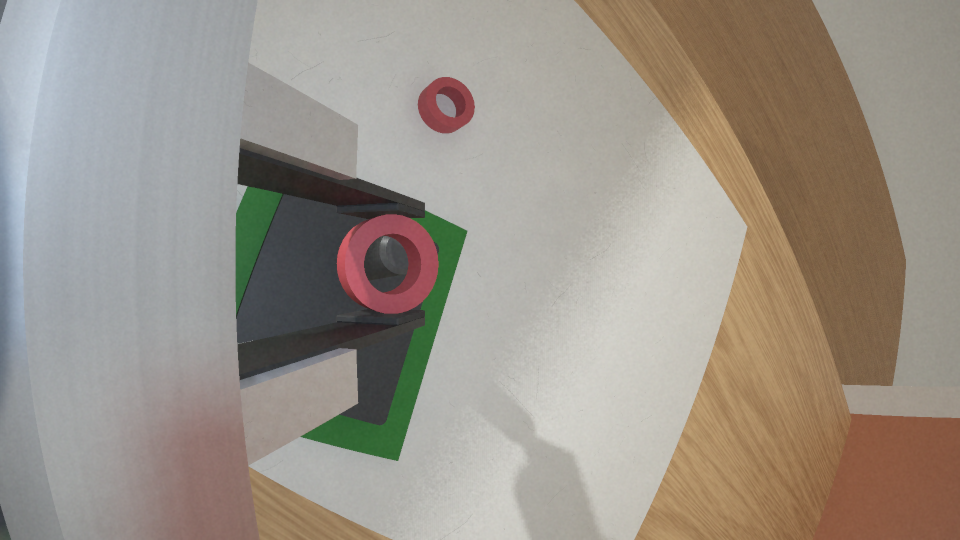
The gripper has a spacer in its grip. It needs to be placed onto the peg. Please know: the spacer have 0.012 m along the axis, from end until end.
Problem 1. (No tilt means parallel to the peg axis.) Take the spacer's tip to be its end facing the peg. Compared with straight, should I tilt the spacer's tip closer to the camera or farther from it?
Closer to the camera.

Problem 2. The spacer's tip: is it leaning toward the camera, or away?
away

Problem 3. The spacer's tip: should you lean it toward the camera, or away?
toward

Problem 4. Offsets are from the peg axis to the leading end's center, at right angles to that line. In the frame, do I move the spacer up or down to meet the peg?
up

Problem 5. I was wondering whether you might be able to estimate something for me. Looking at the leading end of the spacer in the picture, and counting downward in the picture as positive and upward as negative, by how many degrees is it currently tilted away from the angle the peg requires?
-4°

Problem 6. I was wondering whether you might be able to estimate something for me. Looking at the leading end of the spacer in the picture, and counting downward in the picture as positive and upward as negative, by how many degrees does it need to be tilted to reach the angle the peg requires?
+4°

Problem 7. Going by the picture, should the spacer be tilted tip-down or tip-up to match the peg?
tip-down

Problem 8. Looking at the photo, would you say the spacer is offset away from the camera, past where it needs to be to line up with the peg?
No

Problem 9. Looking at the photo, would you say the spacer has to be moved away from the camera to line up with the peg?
Yes

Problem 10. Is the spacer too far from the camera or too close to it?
Too close to the camera, by 15.8 mm.
